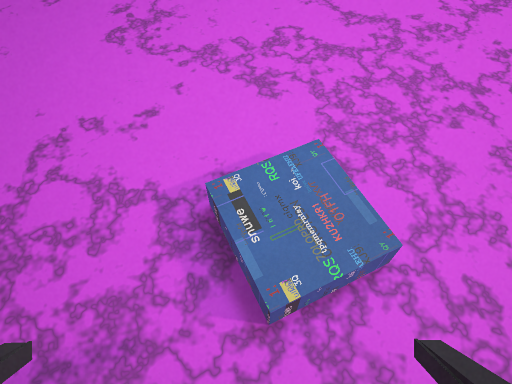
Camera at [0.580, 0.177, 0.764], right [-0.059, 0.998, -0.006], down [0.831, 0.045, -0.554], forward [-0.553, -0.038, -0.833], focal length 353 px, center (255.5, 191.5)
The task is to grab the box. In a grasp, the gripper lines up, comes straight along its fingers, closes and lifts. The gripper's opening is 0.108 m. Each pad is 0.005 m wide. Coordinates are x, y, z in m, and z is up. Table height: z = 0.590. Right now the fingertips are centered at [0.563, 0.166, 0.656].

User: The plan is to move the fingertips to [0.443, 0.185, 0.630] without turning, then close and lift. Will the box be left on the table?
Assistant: Yes
